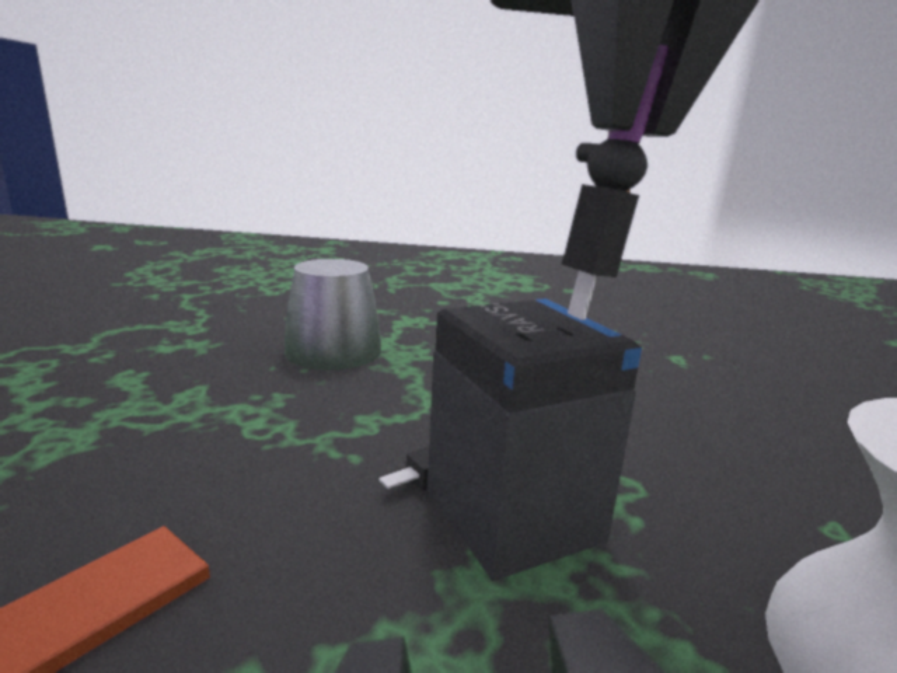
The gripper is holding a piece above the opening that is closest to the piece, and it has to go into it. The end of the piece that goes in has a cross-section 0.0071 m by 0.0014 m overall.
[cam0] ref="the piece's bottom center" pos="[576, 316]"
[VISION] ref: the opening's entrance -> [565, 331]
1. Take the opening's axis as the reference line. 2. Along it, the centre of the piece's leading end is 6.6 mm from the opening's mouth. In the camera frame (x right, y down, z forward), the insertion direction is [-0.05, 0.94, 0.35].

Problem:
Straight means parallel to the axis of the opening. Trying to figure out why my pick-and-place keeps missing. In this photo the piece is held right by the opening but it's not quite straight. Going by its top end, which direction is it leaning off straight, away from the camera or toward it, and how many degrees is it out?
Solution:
Away from the camera, 5.7°
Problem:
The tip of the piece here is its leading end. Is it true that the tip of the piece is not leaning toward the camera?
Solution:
No
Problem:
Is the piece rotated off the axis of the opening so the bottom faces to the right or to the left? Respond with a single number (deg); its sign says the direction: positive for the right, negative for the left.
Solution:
-7.0
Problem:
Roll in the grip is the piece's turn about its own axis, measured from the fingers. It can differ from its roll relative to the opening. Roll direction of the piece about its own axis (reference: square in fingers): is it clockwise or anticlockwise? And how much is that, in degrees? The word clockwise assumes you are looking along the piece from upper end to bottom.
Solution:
Hard to tell from this view: somewhere between 6.0° clockwise and 22.0° anticlockwise. A closer look or another angle would help.
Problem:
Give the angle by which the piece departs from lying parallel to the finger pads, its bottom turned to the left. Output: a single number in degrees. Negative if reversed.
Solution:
+4.3
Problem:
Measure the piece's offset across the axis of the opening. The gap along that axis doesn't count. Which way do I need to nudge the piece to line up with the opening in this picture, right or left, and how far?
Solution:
Left, 3 mm
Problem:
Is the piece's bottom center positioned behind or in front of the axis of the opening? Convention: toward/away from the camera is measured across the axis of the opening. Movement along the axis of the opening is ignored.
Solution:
in front
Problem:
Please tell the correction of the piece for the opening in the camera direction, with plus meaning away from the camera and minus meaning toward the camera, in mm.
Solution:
+4 mm
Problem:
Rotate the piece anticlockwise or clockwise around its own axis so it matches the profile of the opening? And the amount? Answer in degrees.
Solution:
Unclear from this view: somewhere between 13.0° clockwise and 15.0° anticlockwise. A closer look or another angle would help.
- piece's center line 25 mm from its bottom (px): [597, 236]
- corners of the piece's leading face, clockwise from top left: [566, 313], [570, 313], [585, 320], [582, 319]
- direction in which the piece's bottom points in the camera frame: [-0.19, 0.94, 0.28]
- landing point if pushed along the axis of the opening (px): [573, 336]
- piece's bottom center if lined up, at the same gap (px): [567, 311]
